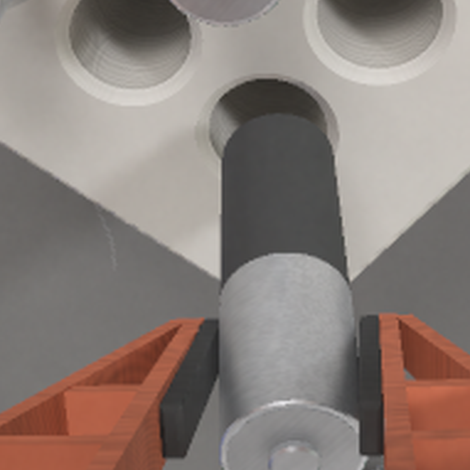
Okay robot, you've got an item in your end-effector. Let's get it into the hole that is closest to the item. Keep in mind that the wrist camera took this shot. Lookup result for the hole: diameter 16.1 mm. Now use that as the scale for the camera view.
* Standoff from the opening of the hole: 8.2 mm
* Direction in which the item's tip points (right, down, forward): [-0.08, -0.68, 0.73]
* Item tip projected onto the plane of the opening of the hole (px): (280, 127)
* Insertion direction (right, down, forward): [-0.01, -0.65, 0.76]
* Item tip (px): (278, 159)
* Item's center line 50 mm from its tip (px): (294, 456)
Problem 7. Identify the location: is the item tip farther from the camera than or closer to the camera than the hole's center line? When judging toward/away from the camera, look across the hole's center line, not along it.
Closer
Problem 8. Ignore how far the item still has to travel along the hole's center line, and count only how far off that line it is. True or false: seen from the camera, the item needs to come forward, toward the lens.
False
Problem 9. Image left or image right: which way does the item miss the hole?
Image right
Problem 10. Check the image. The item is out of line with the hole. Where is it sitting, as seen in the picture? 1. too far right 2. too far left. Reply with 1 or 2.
1
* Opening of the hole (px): (267, 136)
